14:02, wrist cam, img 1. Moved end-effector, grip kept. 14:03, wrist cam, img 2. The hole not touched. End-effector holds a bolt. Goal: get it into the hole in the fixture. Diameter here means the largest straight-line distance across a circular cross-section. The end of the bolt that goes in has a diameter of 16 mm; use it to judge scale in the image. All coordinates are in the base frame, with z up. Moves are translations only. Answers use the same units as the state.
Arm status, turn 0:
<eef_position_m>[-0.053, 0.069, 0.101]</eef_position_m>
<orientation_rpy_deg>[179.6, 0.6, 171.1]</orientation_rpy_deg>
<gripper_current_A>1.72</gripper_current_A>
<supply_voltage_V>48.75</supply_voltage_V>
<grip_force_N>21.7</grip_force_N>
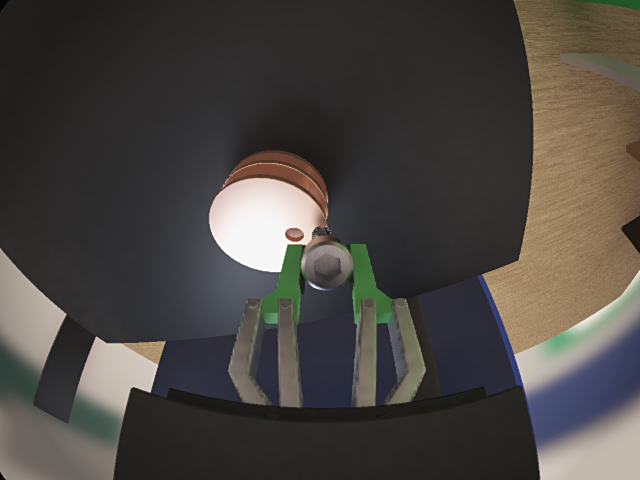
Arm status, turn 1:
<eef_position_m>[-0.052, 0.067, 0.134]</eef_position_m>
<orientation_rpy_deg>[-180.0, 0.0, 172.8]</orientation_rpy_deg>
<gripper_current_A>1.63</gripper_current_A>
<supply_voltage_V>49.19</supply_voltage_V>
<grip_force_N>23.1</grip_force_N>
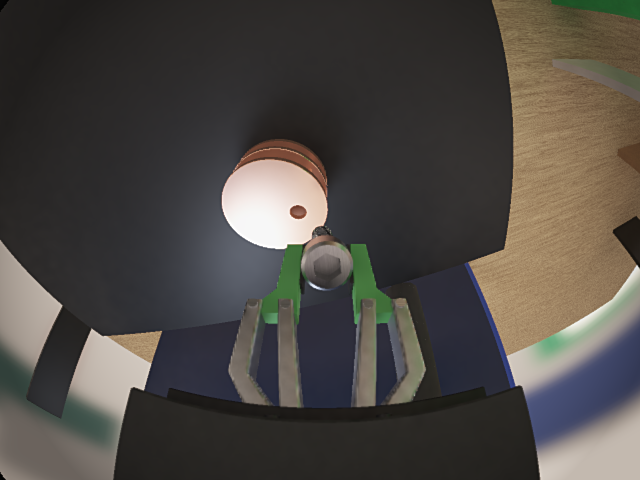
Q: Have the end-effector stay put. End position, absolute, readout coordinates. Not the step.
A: [-0.052, 0.067, 0.134]
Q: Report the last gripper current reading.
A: 1.63 A
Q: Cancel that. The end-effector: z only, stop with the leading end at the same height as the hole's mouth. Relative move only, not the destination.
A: [0.000, 0.000, -0.039]
